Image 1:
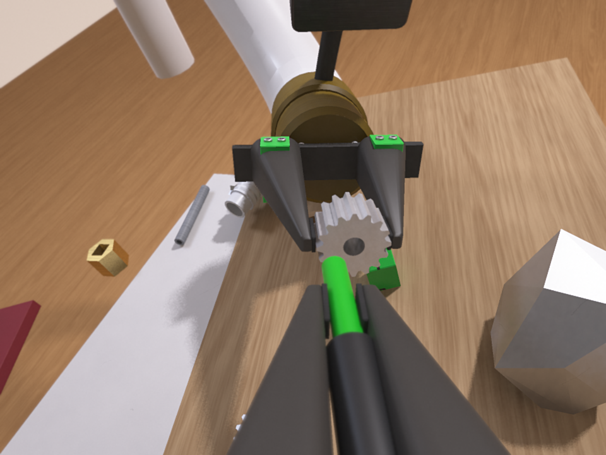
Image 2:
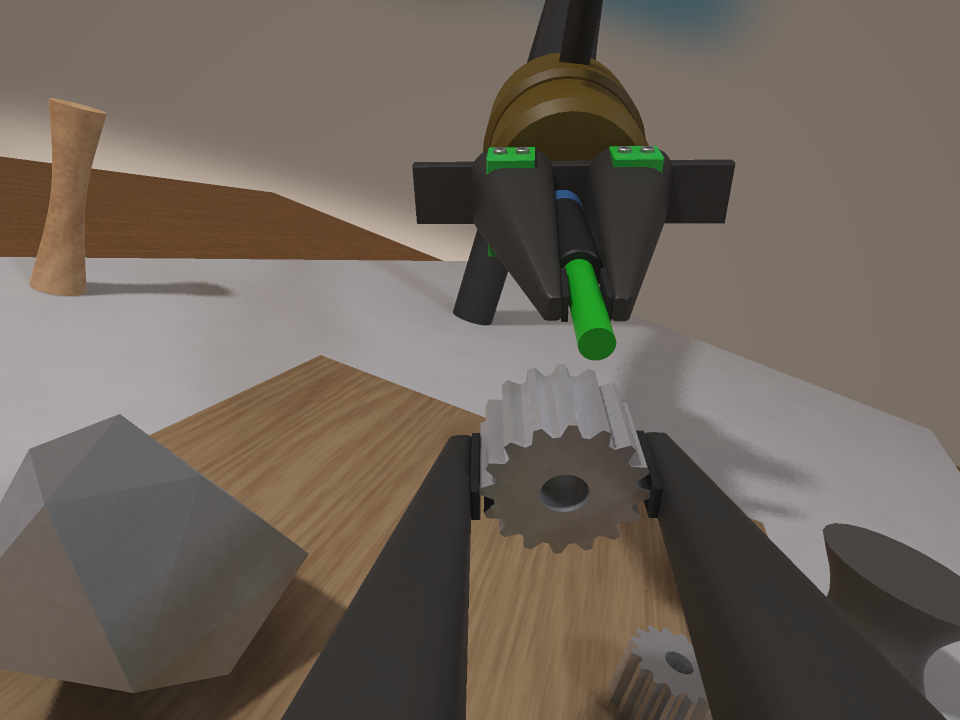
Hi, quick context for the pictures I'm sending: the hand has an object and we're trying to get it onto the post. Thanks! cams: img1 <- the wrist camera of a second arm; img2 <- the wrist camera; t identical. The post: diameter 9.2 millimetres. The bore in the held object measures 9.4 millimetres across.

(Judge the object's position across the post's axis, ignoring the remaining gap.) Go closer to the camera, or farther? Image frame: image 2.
Closer.
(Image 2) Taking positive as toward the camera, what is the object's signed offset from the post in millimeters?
-4.2 mm
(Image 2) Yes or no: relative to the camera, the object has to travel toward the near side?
Yes
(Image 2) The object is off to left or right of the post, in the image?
Left
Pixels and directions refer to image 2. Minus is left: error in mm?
-12.8 mm
